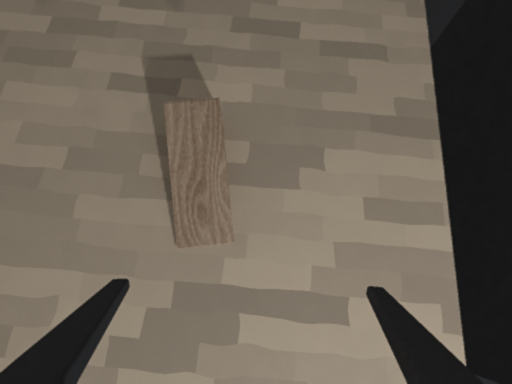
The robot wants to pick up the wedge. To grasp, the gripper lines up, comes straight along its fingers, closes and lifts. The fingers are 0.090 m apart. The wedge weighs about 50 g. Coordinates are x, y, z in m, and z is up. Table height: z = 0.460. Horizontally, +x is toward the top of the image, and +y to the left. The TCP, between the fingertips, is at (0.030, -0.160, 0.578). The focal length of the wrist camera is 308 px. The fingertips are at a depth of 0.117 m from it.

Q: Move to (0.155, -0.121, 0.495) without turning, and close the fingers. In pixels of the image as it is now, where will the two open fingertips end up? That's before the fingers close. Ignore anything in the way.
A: (138, 114) and (257, 118)

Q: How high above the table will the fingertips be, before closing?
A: 0.035 m

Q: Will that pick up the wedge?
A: No.

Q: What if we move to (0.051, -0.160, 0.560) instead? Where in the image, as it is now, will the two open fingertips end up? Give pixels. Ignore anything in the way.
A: (149, 235) and (347, 242)

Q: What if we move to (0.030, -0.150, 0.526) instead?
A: (144, 286) and (311, 291)

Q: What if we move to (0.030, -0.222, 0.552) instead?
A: (285, 286) and (478, 291)

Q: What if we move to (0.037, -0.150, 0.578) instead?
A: (103, 264) and (337, 271)

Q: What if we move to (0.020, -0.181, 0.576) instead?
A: (184, 310) and (422, 317)
